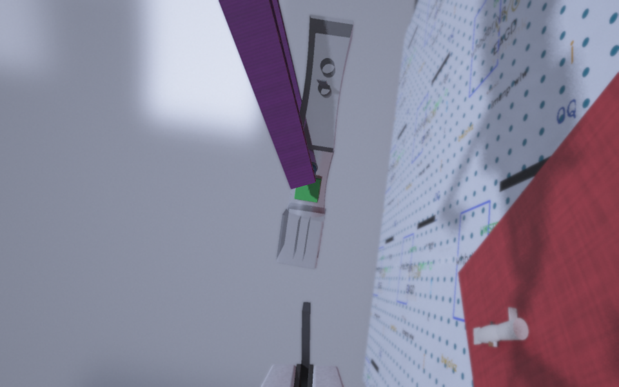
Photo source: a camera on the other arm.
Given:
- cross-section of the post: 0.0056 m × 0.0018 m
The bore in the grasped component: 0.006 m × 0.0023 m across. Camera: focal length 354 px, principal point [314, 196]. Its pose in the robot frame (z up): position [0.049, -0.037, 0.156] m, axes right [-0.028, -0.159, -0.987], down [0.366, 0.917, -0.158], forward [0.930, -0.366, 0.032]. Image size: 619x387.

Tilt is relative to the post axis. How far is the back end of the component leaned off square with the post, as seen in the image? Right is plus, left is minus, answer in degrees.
8°
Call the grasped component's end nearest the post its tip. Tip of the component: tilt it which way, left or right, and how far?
8° to the right
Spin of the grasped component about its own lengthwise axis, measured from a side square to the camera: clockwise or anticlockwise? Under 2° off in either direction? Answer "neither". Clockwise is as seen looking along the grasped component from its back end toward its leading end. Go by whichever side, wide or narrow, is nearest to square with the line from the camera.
Clockwise
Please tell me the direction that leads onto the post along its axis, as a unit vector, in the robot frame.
[0.45, 0.88, -0.14]
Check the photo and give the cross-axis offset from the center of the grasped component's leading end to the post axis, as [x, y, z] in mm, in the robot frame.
[-0.5, 0.0, -1.9]
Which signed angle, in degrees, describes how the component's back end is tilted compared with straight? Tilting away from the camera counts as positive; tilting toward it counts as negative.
-7°
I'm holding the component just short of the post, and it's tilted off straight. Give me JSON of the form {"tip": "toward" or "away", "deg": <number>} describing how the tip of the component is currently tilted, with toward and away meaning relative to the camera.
{"tip": "away", "deg": 7}
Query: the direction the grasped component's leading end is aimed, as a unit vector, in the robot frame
[0.55, 0.84, 0.00]
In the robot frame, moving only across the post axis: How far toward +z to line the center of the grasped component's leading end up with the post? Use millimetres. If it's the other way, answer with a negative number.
-1.9
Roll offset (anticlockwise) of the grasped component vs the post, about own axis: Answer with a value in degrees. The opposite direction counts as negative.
-2
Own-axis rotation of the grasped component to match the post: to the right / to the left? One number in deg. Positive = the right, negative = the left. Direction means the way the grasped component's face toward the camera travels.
2
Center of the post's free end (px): [306, 306]
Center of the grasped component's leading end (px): [299, 256]
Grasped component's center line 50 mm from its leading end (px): [332, 32]
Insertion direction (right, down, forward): [-0.01, 1.00, 0.09]
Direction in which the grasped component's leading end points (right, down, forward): [-0.15, 0.97, 0.21]
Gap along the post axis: 12.1 mm
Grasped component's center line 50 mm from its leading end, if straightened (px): [301, 37]
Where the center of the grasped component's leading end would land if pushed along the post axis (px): [298, 305]
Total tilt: 10°
